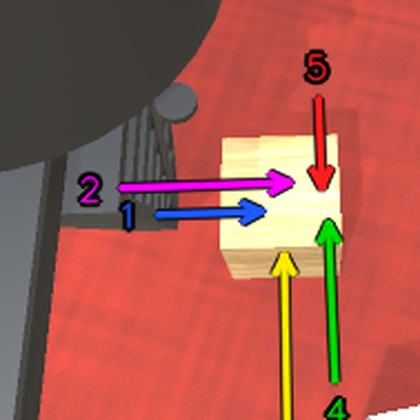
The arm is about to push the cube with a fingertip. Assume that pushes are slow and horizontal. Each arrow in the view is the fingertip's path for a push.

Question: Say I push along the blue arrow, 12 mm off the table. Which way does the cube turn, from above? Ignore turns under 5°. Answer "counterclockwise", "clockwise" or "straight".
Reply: straight
